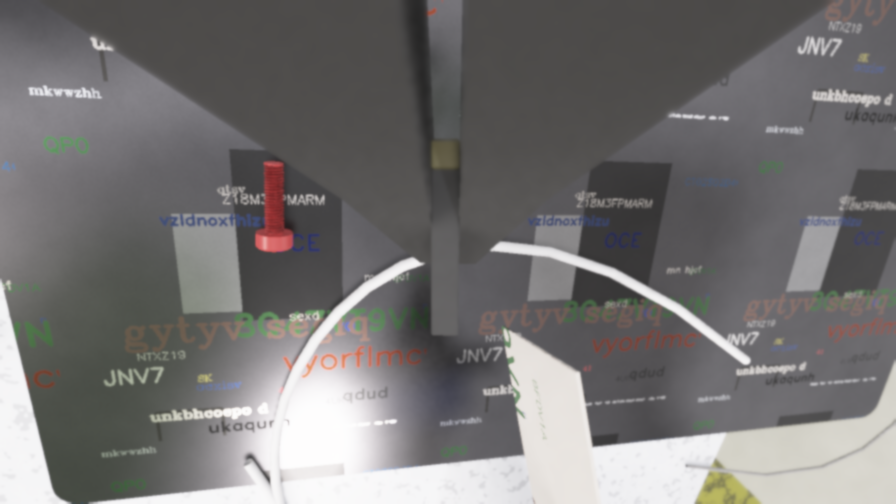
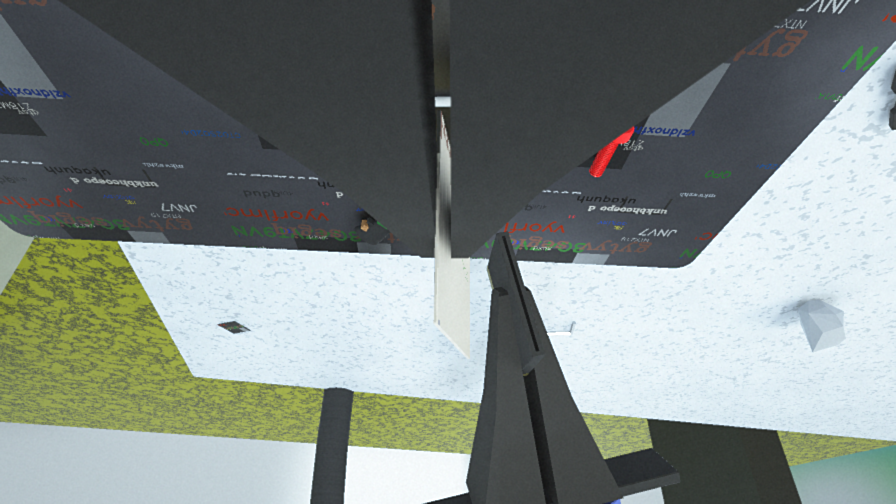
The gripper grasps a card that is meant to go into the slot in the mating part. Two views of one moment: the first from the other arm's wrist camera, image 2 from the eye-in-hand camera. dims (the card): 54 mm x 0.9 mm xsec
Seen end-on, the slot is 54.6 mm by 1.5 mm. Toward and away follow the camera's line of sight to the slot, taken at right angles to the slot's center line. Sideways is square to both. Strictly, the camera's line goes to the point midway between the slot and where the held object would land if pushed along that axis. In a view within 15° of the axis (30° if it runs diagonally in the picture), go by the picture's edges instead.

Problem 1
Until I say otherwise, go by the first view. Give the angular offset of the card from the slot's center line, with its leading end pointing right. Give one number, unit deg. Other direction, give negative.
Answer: -11
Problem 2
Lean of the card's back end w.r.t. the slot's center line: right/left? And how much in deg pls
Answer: Right, 11 deg
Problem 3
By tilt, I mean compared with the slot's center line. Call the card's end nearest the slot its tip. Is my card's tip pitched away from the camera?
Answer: Yes.
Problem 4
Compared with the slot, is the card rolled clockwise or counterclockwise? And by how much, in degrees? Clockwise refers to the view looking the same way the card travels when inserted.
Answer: Clockwise, 13 deg
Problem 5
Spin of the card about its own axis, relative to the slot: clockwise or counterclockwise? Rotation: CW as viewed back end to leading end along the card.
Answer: Clockwise
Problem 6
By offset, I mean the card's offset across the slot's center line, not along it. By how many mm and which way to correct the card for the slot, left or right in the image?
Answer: 23.9 mm left
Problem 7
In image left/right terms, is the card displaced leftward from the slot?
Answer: No
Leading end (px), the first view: (532, 344)
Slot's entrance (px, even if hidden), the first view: (447, 297)
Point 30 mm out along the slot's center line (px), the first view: (446, 398)
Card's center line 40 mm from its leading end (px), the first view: (556, 479)
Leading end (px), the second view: (468, 291)
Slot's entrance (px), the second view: (519, 290)
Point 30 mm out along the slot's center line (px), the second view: (533, 261)
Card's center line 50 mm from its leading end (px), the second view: (454, 254)
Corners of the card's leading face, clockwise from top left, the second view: (467, 231), (469, 231), (470, 355), (467, 355)
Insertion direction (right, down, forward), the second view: [-0.04, 0.43, 0.90]
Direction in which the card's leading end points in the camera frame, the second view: [0.13, 0.30, 0.94]
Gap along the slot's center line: 1.29 cm
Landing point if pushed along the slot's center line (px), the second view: (466, 301)
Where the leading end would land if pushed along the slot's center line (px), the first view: (534, 299)
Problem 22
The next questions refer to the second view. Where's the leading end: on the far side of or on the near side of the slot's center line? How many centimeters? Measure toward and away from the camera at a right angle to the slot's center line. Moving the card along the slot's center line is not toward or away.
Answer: Near side, 1.34 cm
